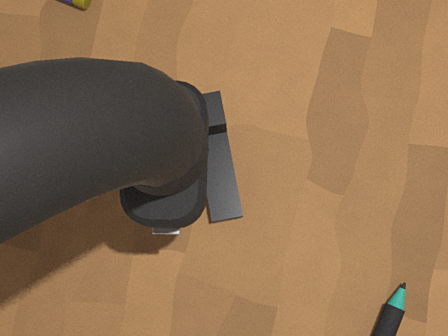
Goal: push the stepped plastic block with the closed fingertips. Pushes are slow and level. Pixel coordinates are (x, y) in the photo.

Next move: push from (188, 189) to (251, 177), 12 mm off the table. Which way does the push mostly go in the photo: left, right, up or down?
right

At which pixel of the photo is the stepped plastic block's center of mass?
(213, 143)

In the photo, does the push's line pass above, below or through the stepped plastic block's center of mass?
Below it

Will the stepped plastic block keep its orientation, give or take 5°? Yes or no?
No
